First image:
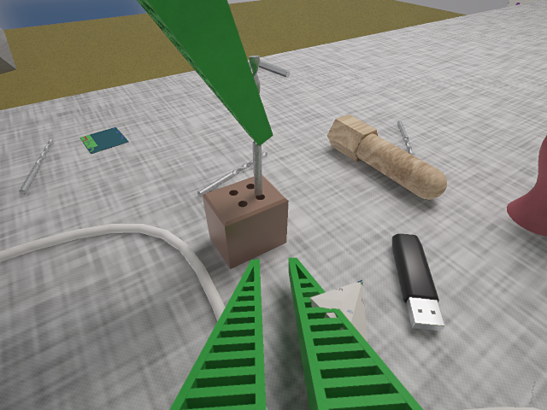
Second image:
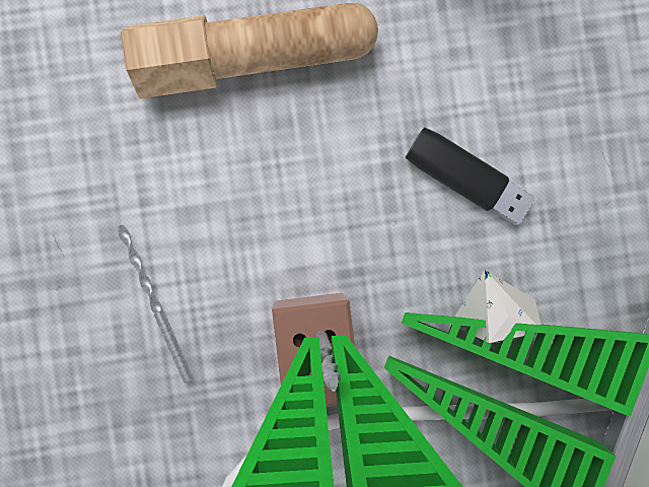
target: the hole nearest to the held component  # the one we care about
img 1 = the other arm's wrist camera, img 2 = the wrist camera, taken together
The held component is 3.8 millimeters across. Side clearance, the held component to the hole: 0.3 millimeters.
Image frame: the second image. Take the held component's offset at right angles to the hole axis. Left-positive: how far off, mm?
2.5 mm
